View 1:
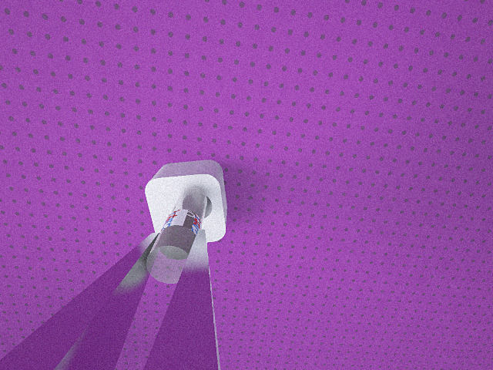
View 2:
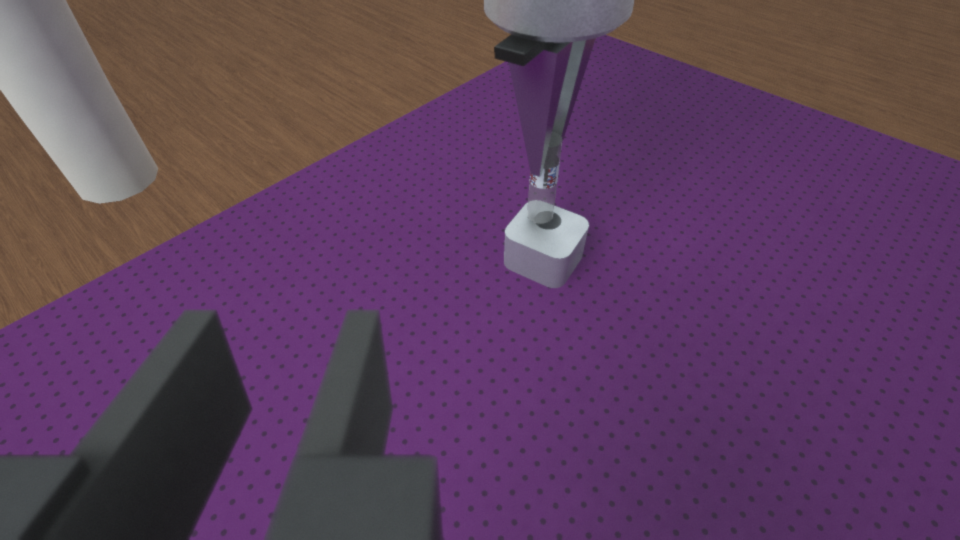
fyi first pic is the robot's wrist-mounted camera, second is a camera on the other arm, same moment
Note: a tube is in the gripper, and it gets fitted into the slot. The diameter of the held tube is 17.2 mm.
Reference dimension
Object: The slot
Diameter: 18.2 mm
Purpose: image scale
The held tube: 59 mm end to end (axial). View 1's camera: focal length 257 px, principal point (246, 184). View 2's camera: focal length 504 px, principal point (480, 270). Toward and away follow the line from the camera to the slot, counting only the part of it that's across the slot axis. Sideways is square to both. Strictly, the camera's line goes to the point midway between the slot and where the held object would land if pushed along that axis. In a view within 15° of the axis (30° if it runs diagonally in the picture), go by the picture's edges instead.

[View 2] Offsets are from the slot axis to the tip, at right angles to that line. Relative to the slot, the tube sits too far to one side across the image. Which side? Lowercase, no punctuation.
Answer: left
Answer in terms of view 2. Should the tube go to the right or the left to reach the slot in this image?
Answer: The right
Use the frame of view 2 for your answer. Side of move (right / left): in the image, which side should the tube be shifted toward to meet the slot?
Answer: Right
